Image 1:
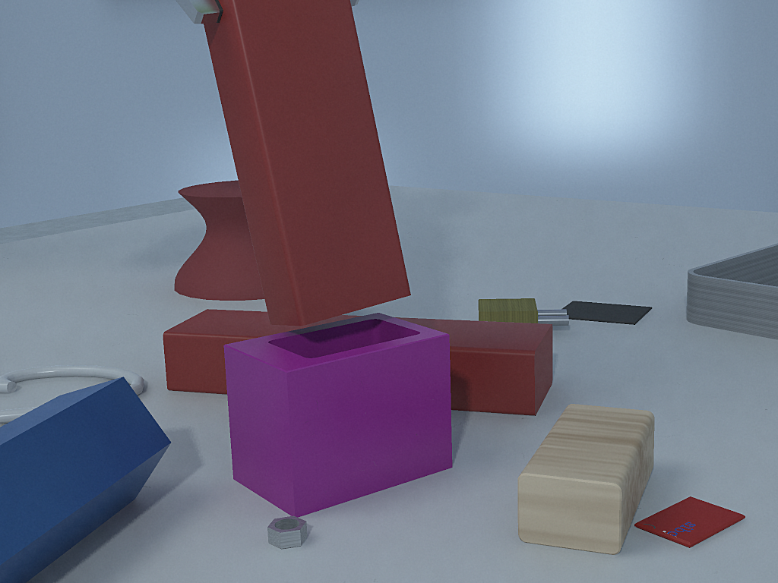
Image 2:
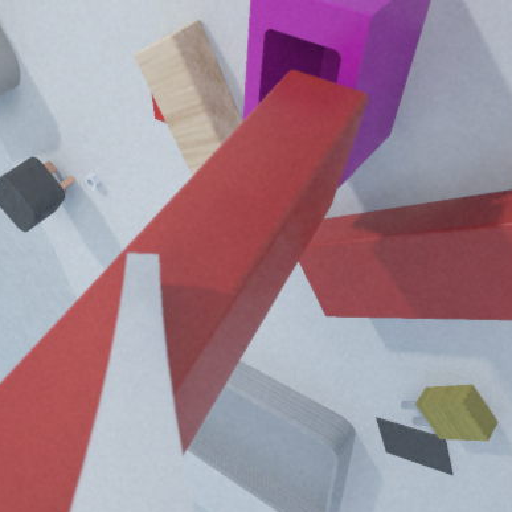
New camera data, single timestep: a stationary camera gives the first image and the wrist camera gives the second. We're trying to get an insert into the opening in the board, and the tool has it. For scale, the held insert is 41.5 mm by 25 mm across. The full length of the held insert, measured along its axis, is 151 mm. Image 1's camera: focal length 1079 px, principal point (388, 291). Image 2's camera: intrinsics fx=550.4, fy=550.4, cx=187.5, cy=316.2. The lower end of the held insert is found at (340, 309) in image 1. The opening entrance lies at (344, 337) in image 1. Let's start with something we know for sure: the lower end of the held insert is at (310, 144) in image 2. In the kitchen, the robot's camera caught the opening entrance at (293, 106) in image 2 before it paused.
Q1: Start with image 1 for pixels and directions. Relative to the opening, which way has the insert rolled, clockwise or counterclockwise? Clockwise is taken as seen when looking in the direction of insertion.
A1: clockwise
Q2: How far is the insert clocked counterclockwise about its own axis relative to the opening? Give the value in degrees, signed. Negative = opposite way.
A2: -4
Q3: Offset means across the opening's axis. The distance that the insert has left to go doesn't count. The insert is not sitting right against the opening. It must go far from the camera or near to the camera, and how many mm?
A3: Near to the camera, by 13 mm.
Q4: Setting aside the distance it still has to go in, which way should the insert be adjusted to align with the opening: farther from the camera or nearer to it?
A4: Nearer
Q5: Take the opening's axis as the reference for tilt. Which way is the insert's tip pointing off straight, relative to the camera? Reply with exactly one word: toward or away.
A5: toward
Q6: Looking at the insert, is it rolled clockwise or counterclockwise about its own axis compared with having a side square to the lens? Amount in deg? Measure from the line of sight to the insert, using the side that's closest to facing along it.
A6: counterclockwise, 27°
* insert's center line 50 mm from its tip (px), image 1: (308, 158)
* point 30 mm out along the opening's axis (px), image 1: (340, 244)
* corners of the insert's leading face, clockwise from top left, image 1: (268, 324), (375, 294), (413, 294), (301, 326)
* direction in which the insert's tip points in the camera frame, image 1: [0.20, 0.97, 0.11]
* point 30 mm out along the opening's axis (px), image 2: (238, 151)
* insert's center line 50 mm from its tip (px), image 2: (246, 233)
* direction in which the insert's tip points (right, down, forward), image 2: [0.47, -0.65, 0.59]
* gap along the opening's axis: 6 mm
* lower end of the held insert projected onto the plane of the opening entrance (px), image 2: (320, 135)
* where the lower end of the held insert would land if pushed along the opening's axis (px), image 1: (341, 327)
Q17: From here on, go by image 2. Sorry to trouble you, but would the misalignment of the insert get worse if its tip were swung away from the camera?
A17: Yes
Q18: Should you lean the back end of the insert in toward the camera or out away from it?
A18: away
